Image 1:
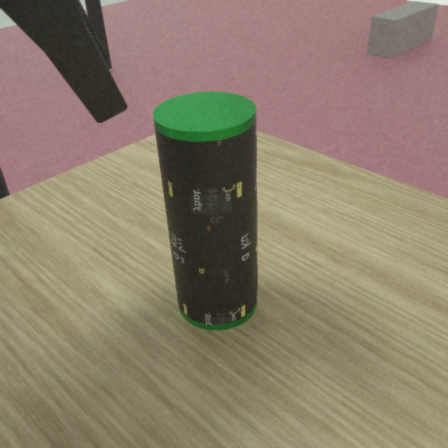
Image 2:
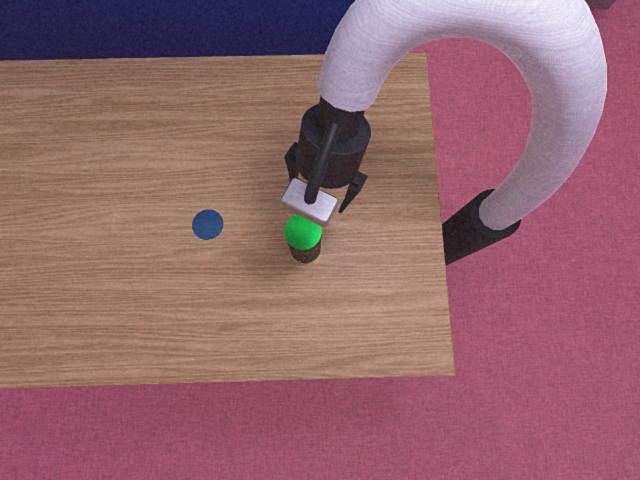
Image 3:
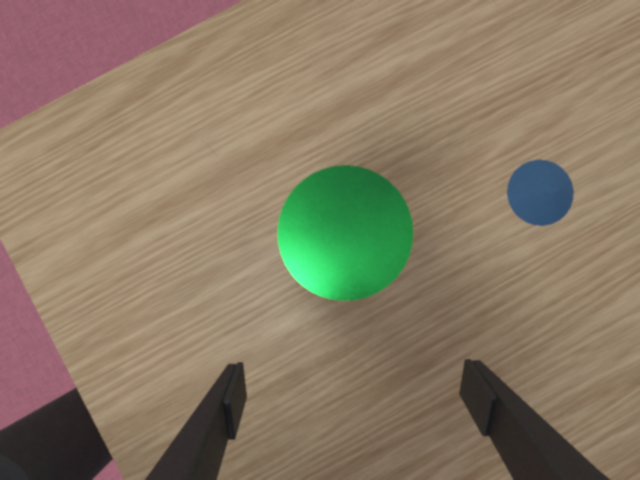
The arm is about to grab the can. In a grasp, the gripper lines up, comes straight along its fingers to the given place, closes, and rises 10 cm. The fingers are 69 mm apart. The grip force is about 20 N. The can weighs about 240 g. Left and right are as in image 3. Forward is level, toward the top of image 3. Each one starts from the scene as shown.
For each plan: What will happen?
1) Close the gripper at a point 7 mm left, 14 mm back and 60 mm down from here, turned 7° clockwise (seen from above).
The fingers miss it, and close on air.
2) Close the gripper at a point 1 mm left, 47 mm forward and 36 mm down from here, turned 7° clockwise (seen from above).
It's held firmly, and lifts cleanly.
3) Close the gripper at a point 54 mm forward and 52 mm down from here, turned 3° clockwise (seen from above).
It's held firmly, and lifts cleanly.
